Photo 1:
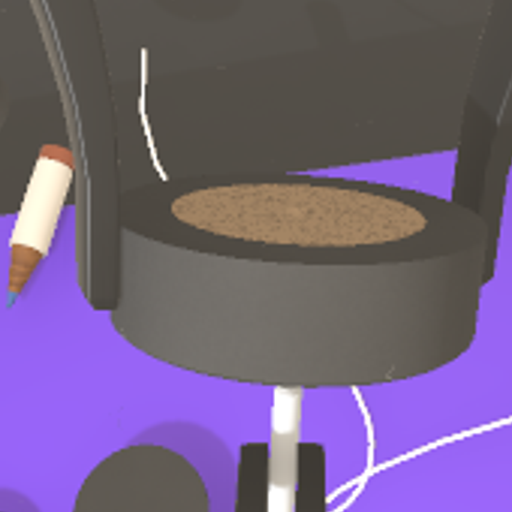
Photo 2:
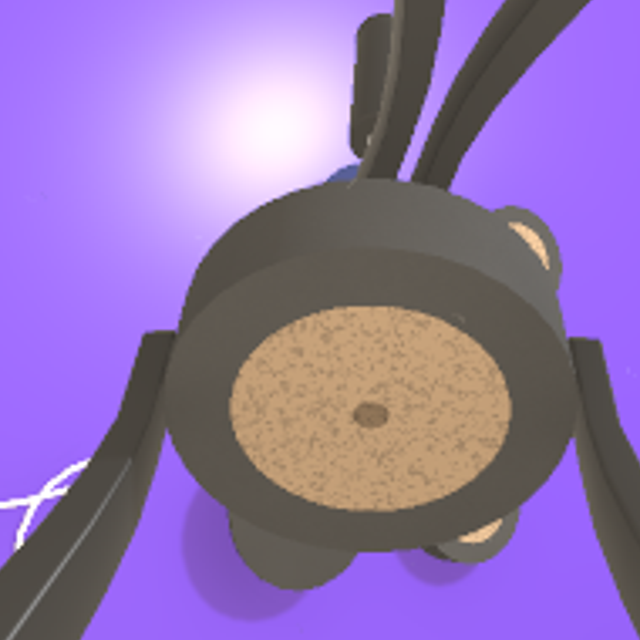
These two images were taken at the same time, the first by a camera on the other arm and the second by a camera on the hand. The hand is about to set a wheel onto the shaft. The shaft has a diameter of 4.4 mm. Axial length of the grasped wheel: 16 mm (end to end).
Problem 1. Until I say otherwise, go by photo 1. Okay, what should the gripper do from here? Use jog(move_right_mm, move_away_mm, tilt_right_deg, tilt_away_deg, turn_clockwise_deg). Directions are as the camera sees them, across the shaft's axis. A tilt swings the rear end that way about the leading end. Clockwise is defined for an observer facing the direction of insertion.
jog(0.1, 0.1, 0, 0, 0)
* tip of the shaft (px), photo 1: [288, 385]
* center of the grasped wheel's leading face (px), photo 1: [292, 317]
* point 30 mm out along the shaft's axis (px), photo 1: [301, 194]
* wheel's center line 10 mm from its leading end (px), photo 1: [296, 253]
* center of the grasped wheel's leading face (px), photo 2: [372, 335]
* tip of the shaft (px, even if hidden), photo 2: [373, 287]
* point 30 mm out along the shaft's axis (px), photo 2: [368, 428]
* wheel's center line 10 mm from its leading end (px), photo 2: [371, 382]
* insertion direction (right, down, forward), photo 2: [0.00, -0.53, 0.85]
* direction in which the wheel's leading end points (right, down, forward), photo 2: [-0.01, -0.54, 0.84]
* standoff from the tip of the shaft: 11 mm
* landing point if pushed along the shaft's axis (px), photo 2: [374, 287]
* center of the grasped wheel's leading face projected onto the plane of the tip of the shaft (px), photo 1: [288, 385]
